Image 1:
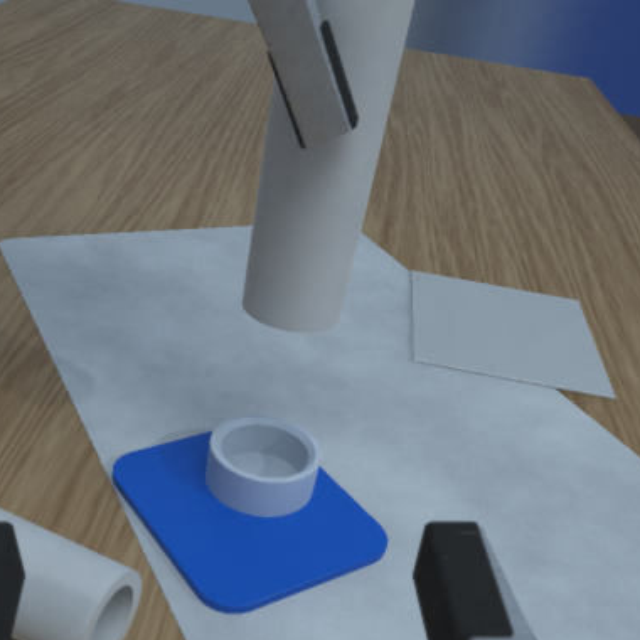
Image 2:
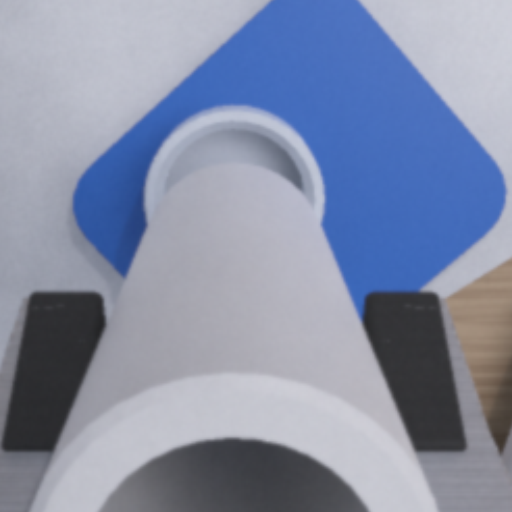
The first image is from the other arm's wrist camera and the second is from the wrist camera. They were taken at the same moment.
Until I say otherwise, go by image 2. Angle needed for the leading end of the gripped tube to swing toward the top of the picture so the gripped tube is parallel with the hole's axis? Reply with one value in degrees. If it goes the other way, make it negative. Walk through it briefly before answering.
Leading end at x=234, y=252
50 mm back along its center line: x=234, y=331
If it were straight, that would be at x=234, y=331
The difference has a component of 0.0 px toward the top of the picture
At about 7.33 px/mm, that's 0.0 / 7.33 = 0.0 mm
Its rear end leans asin(0.0 / 50) = 0° that way
Final answer: 0
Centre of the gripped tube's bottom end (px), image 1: x=291, y=307
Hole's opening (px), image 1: x=265, y=446
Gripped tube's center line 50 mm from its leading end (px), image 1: x=322, y=140
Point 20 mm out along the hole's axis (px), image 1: x=274, y=399
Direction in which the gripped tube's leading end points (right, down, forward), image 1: [-0.11, 0.75, 0.65]
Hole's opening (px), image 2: x=234, y=201
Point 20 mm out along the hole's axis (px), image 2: x=234, y=217
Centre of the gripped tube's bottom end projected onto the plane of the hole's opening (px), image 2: x=234, y=201
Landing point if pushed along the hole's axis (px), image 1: x=265, y=446
